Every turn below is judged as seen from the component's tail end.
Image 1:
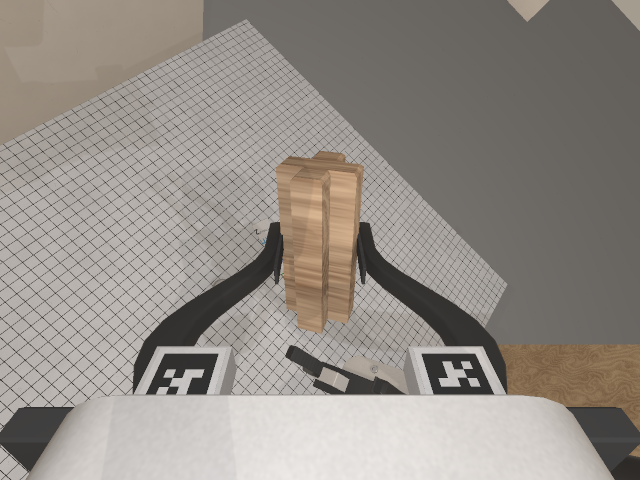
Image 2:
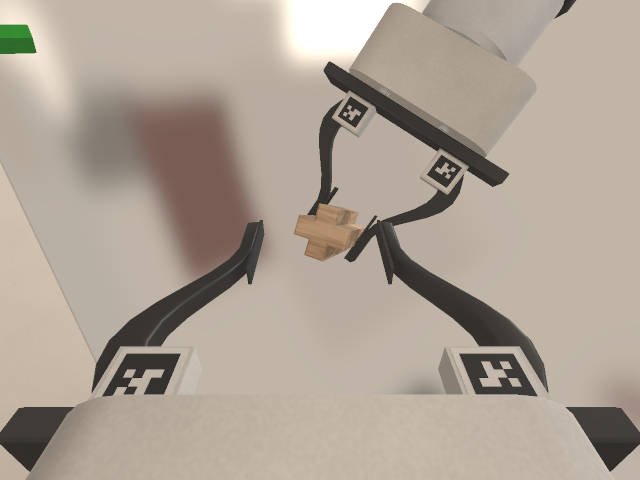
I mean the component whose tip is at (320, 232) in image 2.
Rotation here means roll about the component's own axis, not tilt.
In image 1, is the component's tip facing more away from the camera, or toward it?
Away

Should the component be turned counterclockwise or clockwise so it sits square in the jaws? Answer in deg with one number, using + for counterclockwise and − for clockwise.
+18

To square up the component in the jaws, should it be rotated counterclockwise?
Yes

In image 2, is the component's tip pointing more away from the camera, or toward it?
Toward
